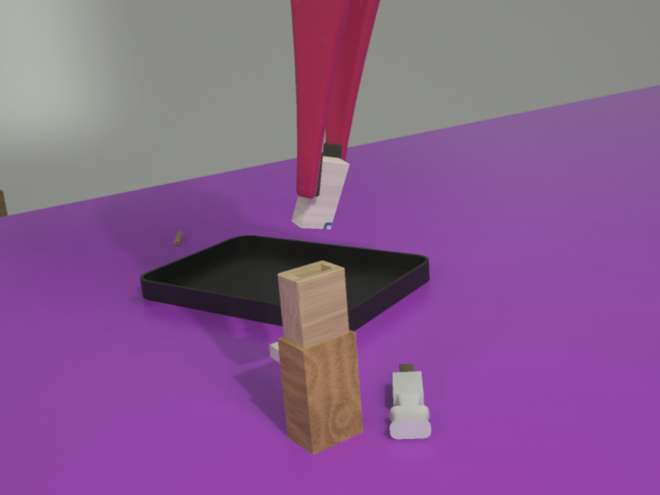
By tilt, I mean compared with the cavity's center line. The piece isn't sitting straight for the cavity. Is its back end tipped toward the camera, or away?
Toward
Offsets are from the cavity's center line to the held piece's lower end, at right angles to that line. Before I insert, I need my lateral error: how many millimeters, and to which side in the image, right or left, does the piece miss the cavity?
1.6 mm, right
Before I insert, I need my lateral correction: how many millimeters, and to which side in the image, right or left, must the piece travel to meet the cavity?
1.6 mm, left
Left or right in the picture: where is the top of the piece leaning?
Right
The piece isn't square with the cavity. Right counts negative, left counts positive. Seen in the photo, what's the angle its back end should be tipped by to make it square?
19.9°
